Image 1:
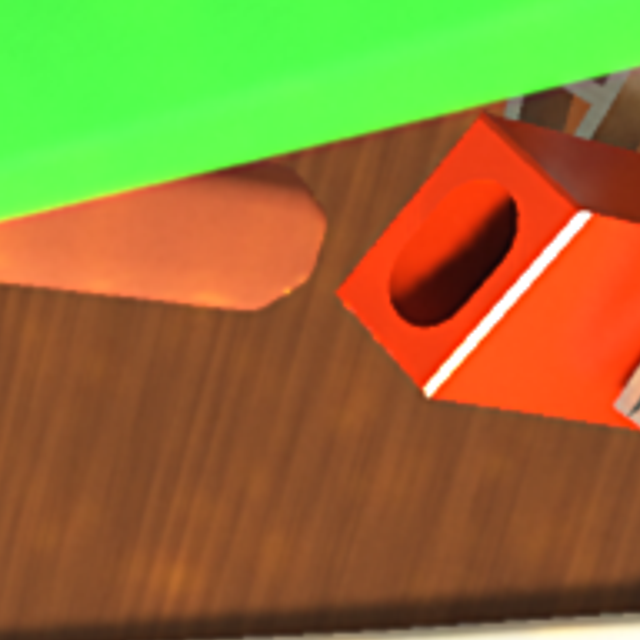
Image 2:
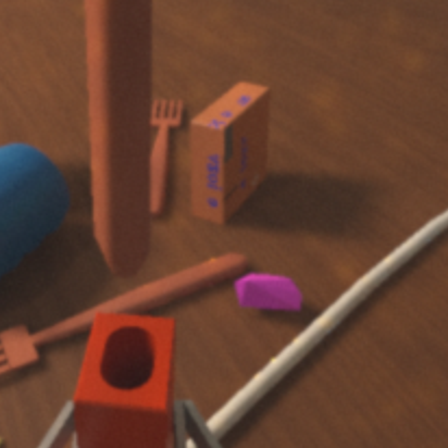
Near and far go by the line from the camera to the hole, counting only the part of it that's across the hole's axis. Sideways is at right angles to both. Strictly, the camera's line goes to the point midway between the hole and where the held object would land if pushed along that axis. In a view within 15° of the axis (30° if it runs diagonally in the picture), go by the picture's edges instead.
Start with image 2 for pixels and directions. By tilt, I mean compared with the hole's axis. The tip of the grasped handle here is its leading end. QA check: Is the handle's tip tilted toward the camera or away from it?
The tip is tilted 3° toward the camera.
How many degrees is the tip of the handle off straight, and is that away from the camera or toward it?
3°, toward the camera
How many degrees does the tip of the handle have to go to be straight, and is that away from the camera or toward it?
3°, away from the camera
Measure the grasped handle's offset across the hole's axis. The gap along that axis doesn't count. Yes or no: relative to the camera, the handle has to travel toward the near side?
Yes
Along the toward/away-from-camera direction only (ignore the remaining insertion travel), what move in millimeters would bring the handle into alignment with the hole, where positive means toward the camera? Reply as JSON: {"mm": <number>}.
{"mm": 1.3}
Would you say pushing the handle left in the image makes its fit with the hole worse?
Yes
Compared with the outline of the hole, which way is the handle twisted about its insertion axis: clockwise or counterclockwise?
It's twisted counterclockwise.
